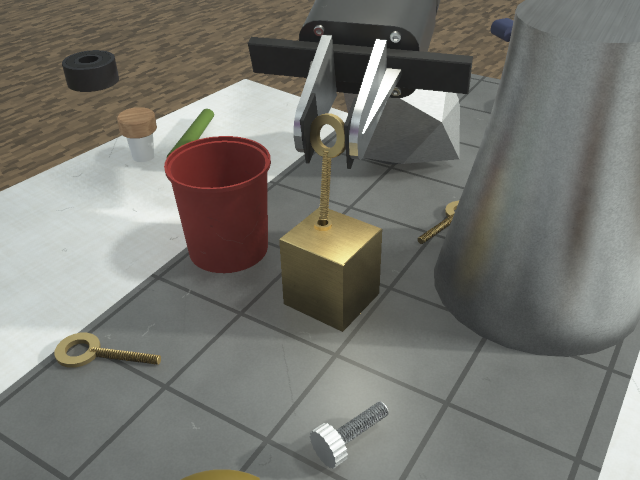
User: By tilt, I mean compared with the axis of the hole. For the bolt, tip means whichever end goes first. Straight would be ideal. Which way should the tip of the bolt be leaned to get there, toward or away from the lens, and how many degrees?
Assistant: Away from the lens, 16.8°
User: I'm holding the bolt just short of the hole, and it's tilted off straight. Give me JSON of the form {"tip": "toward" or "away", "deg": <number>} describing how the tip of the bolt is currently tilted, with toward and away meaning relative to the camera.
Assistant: {"tip": "toward", "deg": 16.8}
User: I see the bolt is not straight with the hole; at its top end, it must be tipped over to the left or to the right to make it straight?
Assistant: It must be tipped to the left.
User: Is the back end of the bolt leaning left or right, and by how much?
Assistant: Right, 4.0°
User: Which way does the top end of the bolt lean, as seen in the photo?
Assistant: Right
